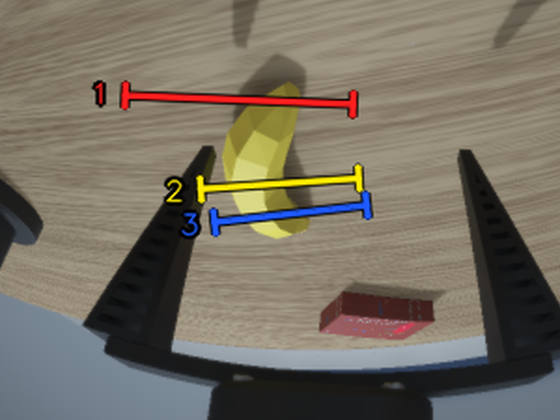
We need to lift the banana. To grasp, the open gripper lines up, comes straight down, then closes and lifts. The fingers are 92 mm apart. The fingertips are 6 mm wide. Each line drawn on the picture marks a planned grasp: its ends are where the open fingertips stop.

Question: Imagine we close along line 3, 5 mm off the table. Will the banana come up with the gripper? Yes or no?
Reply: Yes
